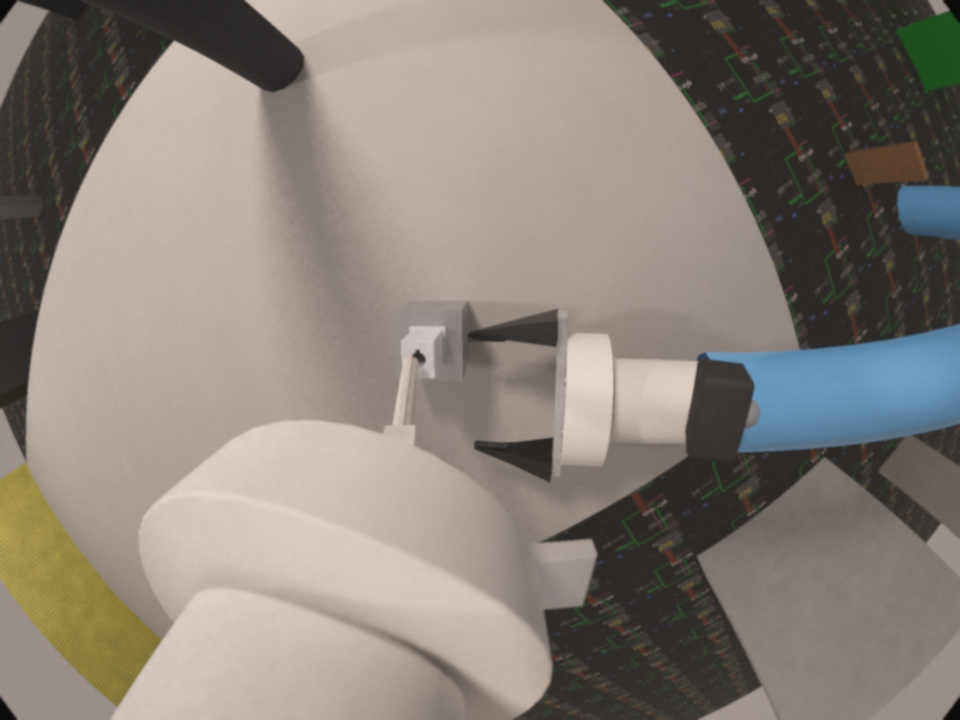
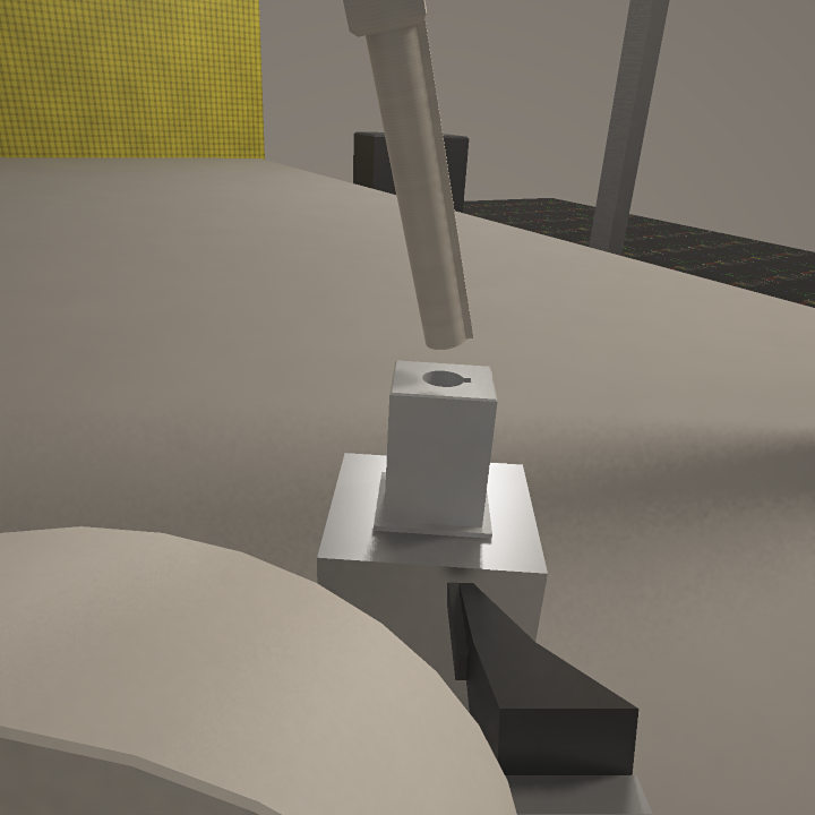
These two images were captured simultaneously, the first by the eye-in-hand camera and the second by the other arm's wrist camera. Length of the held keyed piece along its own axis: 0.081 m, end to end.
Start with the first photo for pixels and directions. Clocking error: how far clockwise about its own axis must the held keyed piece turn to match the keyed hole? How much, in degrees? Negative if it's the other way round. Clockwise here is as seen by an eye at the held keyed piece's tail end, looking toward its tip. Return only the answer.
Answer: 0
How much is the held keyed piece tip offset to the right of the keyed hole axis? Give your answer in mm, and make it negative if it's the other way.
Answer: -2.1
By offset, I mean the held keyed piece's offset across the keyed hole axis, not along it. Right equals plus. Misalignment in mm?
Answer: -2.1 mm
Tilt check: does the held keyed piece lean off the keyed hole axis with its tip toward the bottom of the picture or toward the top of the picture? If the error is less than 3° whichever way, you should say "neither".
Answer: up
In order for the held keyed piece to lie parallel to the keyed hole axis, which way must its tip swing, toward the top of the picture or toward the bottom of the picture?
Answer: down
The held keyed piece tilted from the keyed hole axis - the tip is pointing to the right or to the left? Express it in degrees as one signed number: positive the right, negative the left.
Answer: -8
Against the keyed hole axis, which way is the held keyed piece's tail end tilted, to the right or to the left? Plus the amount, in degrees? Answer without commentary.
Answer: right, 8°
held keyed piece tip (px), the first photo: [411, 363]
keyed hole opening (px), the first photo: [418, 359]
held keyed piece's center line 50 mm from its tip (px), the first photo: [403, 425]
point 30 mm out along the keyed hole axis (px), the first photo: [405, 377]
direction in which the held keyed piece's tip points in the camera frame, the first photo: [-0.09, -0.49, 0.87]
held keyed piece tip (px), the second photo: [445, 339]
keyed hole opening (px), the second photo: [443, 378]
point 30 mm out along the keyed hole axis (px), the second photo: [455, 229]
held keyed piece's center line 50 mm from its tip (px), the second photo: [397, 68]
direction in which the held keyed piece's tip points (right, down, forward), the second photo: [0.19, 0.83, 0.52]
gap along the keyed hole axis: 7.6 mm
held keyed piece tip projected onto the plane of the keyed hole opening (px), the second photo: [443, 374]
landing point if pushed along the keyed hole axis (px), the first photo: [414, 359]
